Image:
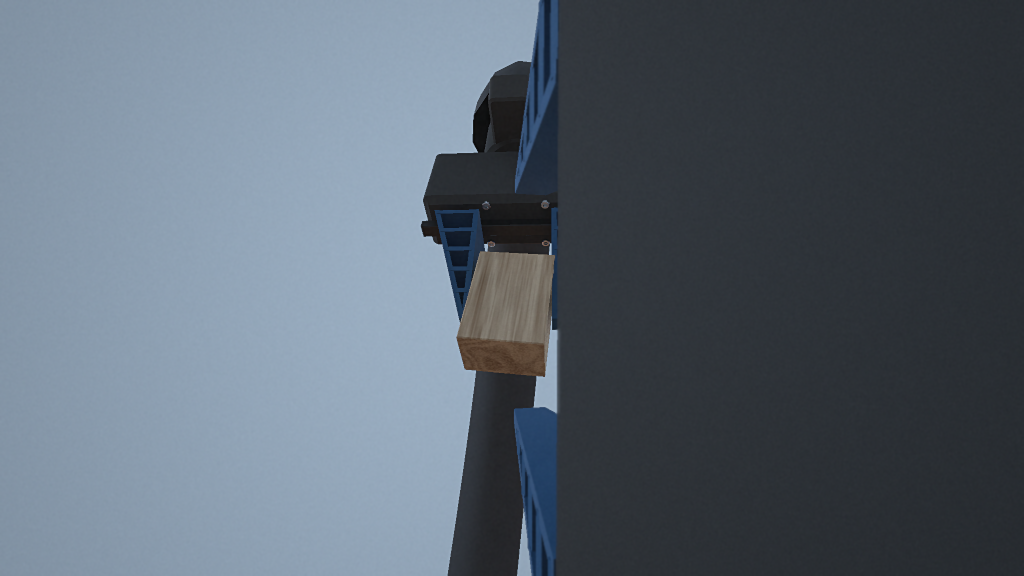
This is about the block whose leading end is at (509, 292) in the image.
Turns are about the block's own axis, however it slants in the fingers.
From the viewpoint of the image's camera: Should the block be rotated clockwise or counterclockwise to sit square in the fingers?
Counterclockwise
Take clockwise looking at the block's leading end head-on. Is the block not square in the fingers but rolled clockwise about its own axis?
Yes
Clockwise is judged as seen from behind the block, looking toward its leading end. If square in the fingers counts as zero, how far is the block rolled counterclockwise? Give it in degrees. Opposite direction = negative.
5
